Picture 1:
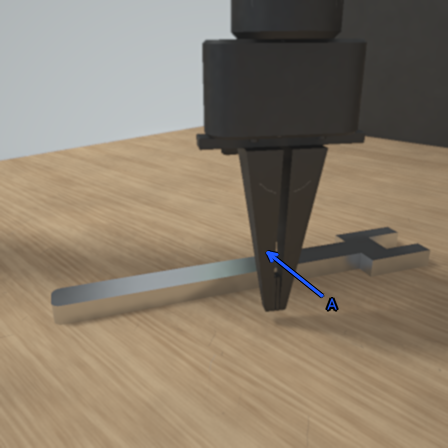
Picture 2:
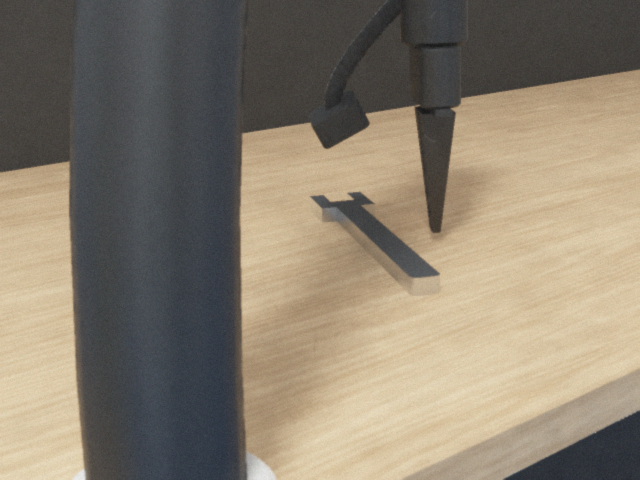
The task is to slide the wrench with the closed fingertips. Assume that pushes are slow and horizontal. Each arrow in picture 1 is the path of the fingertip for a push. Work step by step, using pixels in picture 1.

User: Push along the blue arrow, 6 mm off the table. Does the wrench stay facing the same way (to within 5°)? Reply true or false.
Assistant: Center of mass: (268, 269)
Path: (321, 295) to (268, 252)
Looking along the push, its line passes 14 mm right of the center of mass.
Pushing on the right turns it counterclockwise.
Answer: false
